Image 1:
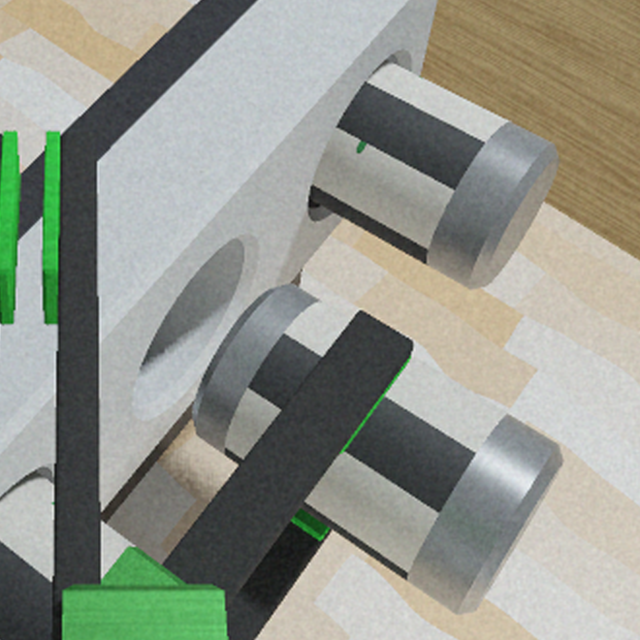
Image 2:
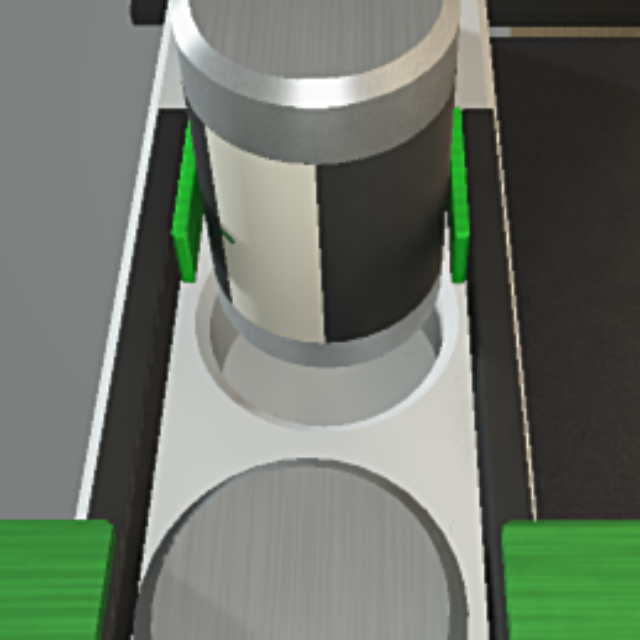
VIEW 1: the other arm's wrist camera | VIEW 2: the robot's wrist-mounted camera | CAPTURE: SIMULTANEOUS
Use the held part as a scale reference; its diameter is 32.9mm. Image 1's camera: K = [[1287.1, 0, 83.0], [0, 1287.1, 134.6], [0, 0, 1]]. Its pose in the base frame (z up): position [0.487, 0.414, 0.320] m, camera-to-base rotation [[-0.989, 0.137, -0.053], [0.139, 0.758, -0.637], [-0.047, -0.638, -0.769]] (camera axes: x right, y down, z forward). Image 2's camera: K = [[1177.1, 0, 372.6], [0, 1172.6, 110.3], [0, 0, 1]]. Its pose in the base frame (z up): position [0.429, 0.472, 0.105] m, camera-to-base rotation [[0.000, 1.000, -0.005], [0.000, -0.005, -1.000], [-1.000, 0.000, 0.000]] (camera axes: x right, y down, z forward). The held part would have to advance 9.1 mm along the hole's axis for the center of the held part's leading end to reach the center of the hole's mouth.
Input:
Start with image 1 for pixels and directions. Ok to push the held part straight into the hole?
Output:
Yes. It's lined up and straight, so push it straight in.
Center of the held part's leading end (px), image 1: (238, 355)
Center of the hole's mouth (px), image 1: (198, 327)
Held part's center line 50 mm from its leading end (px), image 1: (486, 515)
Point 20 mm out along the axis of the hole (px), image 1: (288, 386)
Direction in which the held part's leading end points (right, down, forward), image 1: [-0.78, -0.46, 0.43]
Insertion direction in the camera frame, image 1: [-0.78, -0.46, 0.43]
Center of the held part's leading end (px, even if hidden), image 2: (329, 277)
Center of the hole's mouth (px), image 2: (327, 312)
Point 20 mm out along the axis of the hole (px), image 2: (323, 233)
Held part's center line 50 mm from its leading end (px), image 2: (317, 28)
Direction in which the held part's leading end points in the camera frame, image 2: [0.00, 0.69, 0.73]
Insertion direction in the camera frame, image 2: [0.00, 0.69, 0.73]
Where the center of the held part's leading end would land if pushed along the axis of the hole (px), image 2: (331, 312)
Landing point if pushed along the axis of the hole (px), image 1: (198, 329)
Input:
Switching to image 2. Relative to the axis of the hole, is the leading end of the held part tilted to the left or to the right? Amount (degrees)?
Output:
0 degrees
